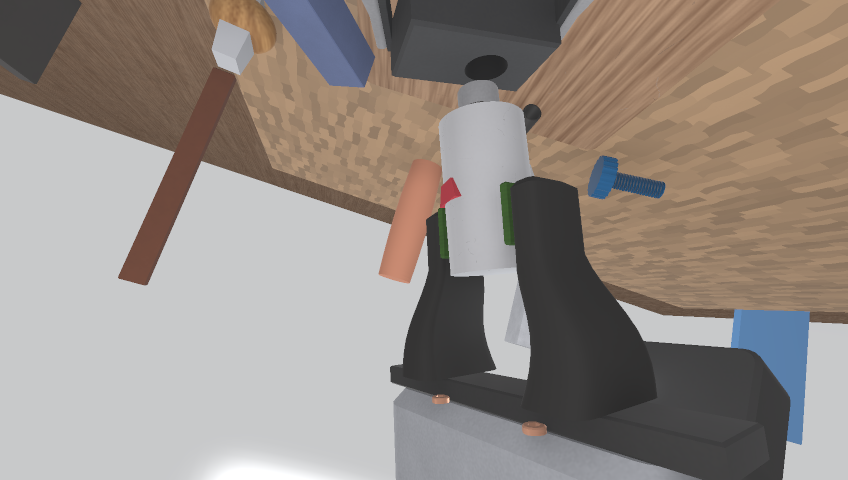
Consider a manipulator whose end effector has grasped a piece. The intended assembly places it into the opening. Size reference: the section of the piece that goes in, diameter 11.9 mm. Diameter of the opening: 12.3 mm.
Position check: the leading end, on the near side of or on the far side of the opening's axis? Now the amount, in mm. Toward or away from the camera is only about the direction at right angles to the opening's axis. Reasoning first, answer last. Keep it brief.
Leading end at [477, 90], opening at [486, 68]
Gap along the axis ≈ 4.9 mm
Pushed straight in, it lands at [476, 75]
Its miss has a component of 5.3 px to the far side
Scale that way ≈ 1.97 px/mm
Offset = 5.3 / 1.97 = 2.7 mm
Answer: far side, 2.7 mm
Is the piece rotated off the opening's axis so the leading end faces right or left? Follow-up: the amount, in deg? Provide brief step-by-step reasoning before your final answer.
Leading end at [477, 90]
50 mm back along its center line: [494, 261]
If it were straight, that would be at [490, 261]
The difference has a component of 4.4 px right
At about 3.74 px/mm, that's 4.4 / 3.74 = 1.2 mm
Its rear end leans asin(1.2 / 50) = 1° that way, so its leading end points left
Answer: left, 1°
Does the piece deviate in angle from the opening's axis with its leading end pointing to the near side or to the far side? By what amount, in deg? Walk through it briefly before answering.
If it were straight, the piece would be seen about 61° from end-on
It's seen about 61° from end-on
Its rear end leans 61 - 61 = 0°
Answer: 0°
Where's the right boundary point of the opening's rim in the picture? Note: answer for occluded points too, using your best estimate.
[507, 65]
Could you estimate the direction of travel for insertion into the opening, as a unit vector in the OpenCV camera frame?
[-0.05, -0.99, 0.16]
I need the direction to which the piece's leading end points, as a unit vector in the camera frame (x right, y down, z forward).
[-0.07, -0.98, 0.16]
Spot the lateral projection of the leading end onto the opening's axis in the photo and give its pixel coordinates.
[487, 84]
